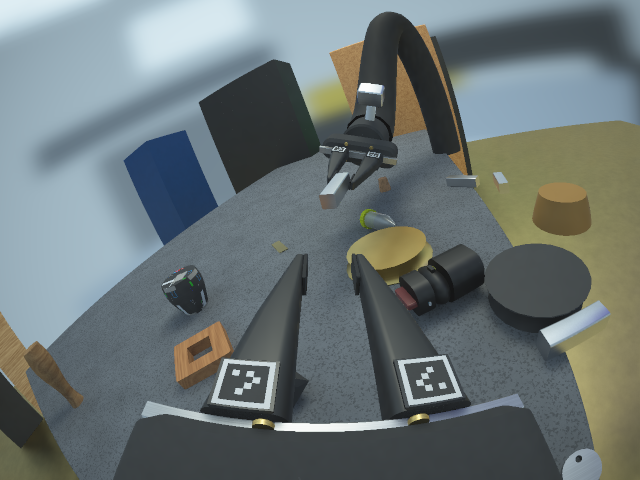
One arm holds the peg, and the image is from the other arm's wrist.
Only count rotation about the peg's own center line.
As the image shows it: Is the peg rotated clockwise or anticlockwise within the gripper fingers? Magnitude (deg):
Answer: Anticlockwise, 17°
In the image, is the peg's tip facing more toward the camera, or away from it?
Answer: Toward
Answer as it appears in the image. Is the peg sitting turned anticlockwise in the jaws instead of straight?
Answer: Yes
